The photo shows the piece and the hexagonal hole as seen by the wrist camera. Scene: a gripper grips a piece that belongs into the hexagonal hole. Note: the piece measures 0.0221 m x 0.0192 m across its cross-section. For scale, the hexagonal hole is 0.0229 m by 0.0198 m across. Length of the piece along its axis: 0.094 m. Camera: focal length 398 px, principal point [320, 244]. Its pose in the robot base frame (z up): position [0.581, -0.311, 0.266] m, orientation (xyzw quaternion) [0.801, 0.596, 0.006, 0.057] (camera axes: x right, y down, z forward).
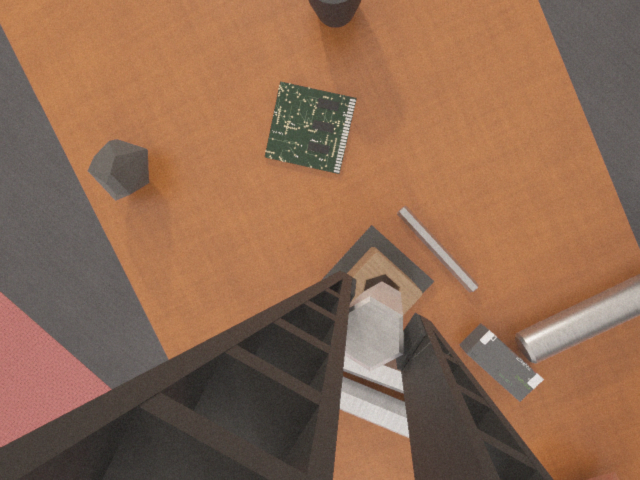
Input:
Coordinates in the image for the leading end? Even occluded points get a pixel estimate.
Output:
[382, 302]
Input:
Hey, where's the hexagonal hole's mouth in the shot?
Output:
[381, 293]
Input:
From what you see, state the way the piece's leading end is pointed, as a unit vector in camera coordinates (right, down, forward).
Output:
[0.19, 0.04, 0.98]
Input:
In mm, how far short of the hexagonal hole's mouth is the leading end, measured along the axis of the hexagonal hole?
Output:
Hard to tell from nearly end-on: about 10 to 35 mm. A side view would help.
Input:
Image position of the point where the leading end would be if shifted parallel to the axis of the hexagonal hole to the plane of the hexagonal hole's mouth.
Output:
[378, 293]
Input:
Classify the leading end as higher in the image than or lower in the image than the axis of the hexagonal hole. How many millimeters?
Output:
0.1 mm higher
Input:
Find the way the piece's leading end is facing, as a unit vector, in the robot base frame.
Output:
[0.17, 0.09, -0.98]
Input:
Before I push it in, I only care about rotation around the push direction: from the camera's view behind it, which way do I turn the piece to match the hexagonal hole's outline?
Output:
Clockwise
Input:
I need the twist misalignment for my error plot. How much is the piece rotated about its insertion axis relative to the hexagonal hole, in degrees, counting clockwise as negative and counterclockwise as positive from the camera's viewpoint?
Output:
12.7°
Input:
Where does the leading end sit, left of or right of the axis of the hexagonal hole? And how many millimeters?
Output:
1.4 mm left
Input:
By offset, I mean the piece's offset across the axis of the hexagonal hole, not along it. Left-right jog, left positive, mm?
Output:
-1.4 mm
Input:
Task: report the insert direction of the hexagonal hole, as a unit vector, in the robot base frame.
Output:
[0.00, 0.00, -1.00]
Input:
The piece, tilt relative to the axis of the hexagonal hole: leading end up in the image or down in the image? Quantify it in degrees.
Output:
8.0 degrees down
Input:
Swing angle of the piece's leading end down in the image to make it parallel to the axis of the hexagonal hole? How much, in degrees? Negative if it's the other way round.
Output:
-8.0
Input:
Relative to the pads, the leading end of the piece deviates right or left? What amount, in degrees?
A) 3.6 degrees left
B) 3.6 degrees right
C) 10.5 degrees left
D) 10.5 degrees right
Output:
D
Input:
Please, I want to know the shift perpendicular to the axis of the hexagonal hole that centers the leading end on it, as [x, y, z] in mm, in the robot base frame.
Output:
[0.5, 1.3, 0.0]
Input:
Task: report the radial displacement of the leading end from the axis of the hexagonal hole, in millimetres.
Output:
1.4
